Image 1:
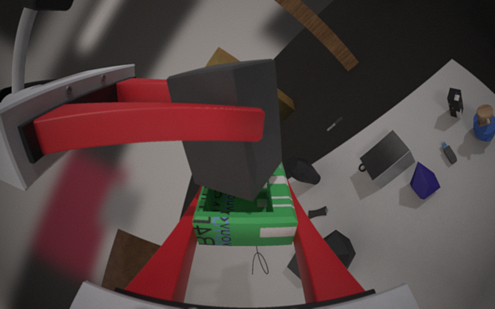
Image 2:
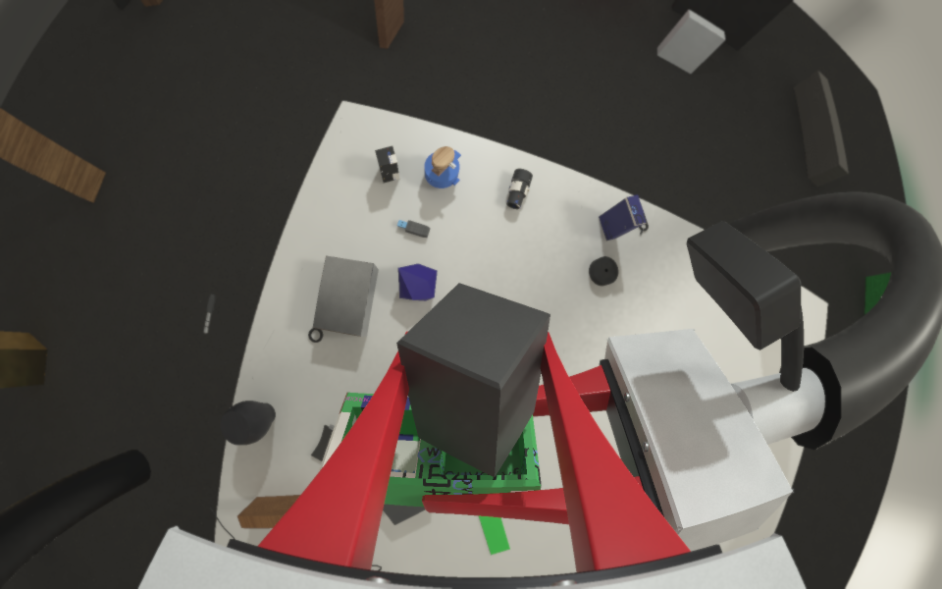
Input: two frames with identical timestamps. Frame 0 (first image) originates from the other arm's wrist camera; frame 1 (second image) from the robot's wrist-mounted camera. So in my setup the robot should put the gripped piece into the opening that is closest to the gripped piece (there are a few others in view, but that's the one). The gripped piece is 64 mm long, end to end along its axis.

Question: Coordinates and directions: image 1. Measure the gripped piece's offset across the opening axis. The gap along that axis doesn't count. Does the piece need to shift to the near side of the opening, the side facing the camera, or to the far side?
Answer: near

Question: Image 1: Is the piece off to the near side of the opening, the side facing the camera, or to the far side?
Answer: far

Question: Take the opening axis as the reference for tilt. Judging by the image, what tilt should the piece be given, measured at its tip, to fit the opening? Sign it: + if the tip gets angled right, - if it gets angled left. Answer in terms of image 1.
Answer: -7°

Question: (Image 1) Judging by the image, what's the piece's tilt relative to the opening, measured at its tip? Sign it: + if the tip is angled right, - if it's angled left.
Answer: 7°

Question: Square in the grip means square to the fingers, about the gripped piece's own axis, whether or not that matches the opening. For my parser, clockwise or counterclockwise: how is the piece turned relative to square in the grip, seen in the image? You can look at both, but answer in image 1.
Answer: clockwise

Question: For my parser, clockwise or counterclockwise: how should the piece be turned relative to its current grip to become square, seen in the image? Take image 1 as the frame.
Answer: counterclockwise

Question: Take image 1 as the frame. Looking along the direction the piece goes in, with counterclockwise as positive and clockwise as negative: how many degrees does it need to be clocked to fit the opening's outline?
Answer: 30°

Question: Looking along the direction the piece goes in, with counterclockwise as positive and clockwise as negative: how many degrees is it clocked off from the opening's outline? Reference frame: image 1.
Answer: -30°

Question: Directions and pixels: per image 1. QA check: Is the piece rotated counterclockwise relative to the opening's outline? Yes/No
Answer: No
